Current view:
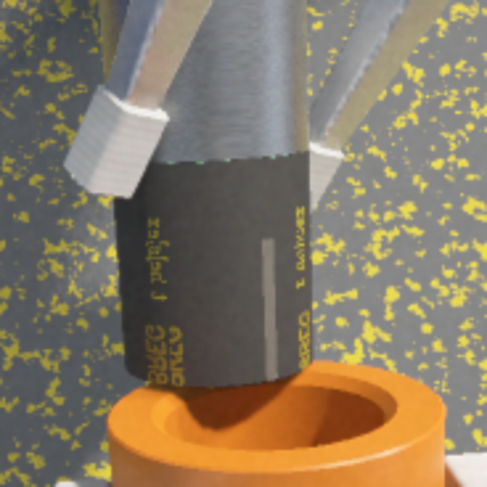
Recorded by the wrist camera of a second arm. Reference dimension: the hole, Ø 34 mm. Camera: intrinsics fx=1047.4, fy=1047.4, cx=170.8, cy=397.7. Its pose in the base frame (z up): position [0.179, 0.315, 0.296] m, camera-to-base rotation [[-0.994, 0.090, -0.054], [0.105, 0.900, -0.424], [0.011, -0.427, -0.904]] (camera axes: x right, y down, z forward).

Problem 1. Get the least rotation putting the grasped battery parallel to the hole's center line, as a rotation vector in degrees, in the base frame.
[-2, 1, 1]
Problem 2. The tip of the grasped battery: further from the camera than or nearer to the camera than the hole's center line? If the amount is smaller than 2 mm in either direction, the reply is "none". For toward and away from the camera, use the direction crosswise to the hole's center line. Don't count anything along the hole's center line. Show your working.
Leading end at [218, 363], hole at [272, 406]
Gap along the axis ≈ 0.6 mm
Pushed straight in, it lands at [219, 366]
Its miss has a component of 42.7 px further from the camera
Scale that way ≈ 1.82 px/mm
Offset = 42.7 / 1.82 = 23.5 mm
Final answer: Further
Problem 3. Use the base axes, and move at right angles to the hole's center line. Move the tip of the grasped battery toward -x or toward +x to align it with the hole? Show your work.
Move to the right ≈ 8.5 mm, along [-0.99, 0.09, 0.10]
Move further from the camera ≈ -23.5 mm, along [-0.13, -0.68, -0.72]
x: 8.5 × -0.99 + -23.5 × -0.13 = -5.4 mm
Final answer: -x
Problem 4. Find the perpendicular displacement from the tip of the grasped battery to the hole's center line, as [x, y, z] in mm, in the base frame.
[-5.3, 16.6, 17.8]
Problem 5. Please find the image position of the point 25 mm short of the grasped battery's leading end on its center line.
[212, 219]
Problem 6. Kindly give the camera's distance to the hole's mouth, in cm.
16.2 cm
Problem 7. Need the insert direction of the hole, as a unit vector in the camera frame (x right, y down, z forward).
[0.07, 0.95, 0.31]
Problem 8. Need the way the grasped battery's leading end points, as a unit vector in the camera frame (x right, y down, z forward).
[0.06, 0.96, 0.28]
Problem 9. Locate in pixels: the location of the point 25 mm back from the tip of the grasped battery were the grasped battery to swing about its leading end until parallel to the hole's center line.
[210, 220]
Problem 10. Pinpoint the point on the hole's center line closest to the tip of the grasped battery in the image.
[272, 402]
